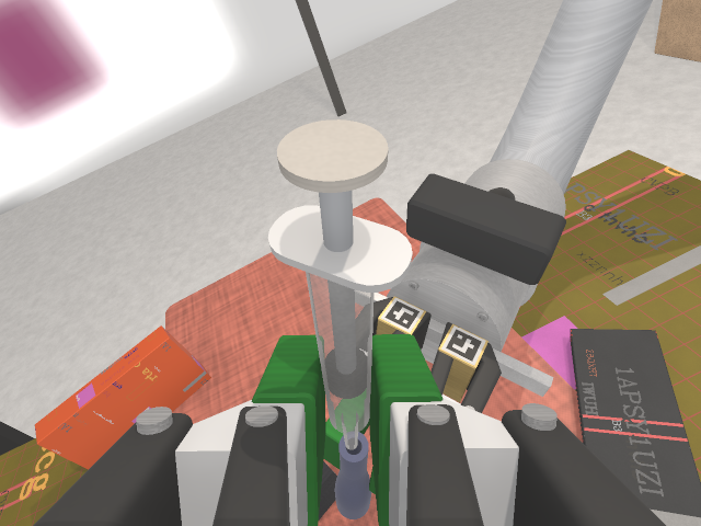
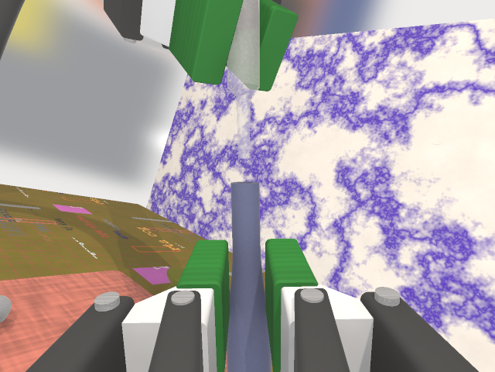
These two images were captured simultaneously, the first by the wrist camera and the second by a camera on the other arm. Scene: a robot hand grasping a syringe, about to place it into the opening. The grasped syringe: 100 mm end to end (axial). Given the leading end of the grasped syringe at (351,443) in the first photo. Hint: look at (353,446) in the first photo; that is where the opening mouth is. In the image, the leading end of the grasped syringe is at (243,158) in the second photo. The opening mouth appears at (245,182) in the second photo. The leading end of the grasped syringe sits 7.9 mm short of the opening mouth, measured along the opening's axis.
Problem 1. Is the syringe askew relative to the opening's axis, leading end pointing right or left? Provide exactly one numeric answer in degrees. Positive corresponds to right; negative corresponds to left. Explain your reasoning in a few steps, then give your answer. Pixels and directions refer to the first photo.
Leading end at (351,443)
50 mm back along its center line: (346,362)
If it were straight, that would be at (351,362)
The difference has a component of 5.0 px left
At about 4.84 px/mm, that's 5.0 / 4.84 = 1.0 mm
Its back end leans asin(1.0 / 50) = 1° that way, so its leading end points right
=> 1

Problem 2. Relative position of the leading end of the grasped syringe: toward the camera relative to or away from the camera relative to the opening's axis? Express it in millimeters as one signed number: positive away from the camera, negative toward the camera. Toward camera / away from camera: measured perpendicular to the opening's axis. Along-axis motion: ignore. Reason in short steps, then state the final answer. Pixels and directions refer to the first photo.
The first photo: leading end at (351,443), opening at (353,446)
The second photo: leading end at (243,158), opening at (245,182)
Let g be the gap along the axis, d the offset away from the first photo's camera, and s the offset to the right in the first photo
s ≈ -0.7 mm
In the first photo it looks 0.8 mm out along the axis: 0.3 g + 0.95 d + 0.01 s = 0.8
In the second photo it looks 8.1 mm out along the axis: 1.0 g - 0.08 d - 0.05 s = 8.1
Solving: g = 7.9 mm, d = -1.7 mm
=> -1.7

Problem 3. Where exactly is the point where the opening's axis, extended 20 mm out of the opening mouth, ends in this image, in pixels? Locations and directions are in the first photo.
(354,422)

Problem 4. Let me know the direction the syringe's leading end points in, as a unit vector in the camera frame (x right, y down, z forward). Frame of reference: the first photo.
[0.02, 0.67, 0.74]

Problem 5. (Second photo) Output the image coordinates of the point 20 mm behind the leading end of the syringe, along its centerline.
(243,97)

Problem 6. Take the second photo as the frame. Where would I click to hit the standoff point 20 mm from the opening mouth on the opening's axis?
(243,121)

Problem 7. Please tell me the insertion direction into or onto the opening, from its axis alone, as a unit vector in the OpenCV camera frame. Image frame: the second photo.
[0.02, 0.99, 0.10]

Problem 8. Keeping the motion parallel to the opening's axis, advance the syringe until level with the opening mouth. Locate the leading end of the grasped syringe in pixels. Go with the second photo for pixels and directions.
(244,182)

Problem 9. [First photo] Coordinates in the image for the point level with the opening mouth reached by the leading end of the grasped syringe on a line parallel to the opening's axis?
(351,451)

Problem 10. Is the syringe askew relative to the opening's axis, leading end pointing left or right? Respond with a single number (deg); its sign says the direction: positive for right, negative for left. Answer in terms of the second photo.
-1

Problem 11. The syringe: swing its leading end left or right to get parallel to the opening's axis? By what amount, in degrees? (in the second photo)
1 deg right

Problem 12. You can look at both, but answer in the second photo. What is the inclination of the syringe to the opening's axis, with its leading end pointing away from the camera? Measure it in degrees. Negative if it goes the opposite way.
-1

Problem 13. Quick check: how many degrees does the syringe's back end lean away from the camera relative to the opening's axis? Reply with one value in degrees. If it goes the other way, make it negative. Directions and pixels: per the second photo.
1

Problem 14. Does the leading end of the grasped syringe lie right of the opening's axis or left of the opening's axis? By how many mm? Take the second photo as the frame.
0.3 mm left
